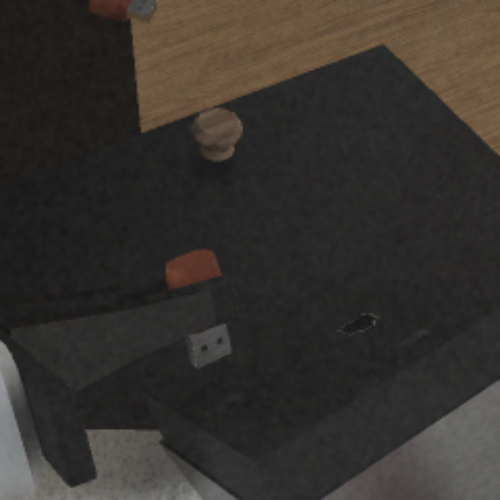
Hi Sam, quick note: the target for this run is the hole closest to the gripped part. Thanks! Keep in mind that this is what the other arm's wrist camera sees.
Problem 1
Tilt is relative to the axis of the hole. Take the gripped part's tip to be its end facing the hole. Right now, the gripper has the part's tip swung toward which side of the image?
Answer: Left
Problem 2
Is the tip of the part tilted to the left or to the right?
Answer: The tip is tilted to the left.
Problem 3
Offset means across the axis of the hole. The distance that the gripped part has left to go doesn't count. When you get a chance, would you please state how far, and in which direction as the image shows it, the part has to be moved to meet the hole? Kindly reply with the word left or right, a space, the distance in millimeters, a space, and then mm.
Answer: left 2.0 mm
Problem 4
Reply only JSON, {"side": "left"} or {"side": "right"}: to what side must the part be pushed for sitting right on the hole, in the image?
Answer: {"side": "left"}
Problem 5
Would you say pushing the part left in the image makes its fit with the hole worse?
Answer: No
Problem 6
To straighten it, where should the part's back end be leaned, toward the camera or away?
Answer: It should be leaned away from the camera.
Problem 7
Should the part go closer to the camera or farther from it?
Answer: Farther
